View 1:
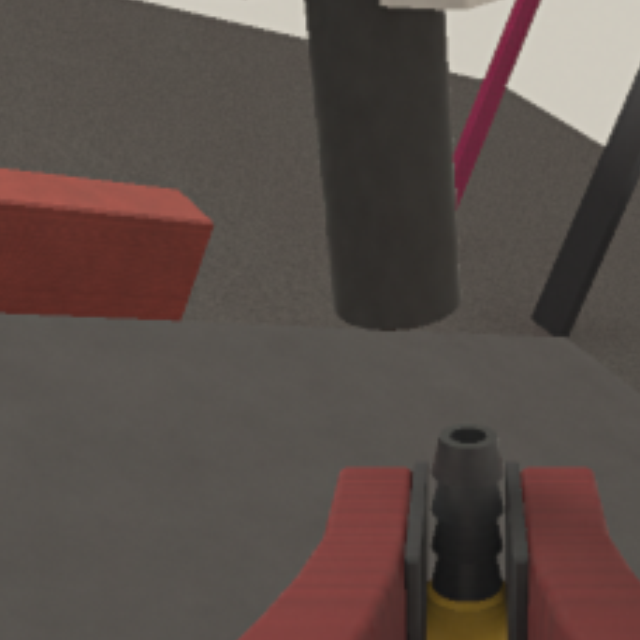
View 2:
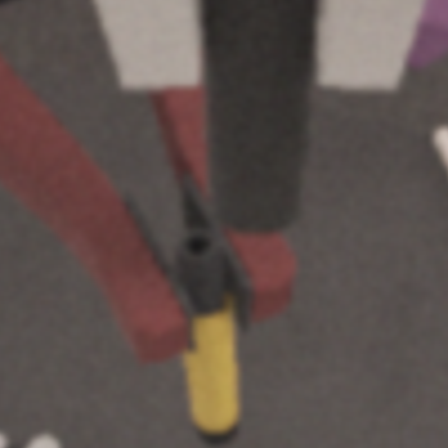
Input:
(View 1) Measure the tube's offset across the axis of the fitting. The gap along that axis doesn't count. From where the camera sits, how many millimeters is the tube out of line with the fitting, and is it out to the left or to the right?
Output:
6.9 mm, to the left
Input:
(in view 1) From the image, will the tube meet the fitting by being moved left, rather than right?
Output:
No
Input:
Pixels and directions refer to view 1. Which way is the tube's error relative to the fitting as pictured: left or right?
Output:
Left
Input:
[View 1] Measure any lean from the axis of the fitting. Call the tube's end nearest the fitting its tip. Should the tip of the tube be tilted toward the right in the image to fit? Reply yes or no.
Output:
no
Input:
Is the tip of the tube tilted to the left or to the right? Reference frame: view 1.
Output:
The tip is tilted to the right.
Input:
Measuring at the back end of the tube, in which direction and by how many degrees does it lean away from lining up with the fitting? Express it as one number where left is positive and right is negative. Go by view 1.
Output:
+3.4°
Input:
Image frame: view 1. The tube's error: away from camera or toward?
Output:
Away from the camera.
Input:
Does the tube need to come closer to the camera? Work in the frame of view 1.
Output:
Yes.
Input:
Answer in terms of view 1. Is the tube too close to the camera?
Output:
No.
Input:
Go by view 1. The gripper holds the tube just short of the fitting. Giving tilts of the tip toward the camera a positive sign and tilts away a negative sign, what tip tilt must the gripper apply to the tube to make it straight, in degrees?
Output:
+4.8°
